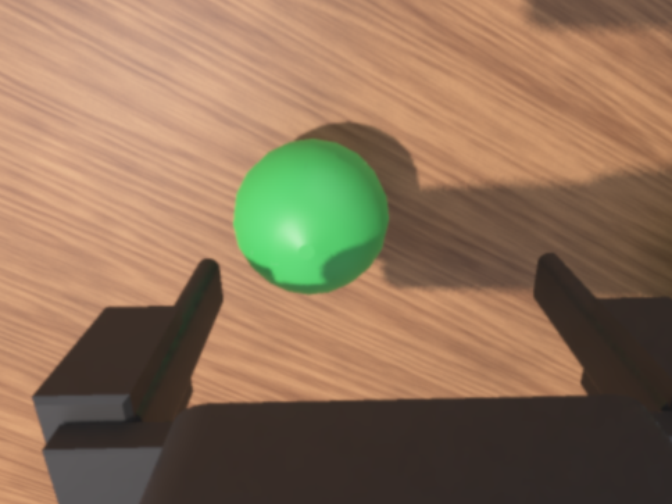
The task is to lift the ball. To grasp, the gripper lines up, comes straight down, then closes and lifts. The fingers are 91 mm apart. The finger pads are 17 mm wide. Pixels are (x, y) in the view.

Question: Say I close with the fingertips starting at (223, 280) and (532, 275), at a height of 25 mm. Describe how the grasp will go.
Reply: A finger catches its edge, and pushes it aside.
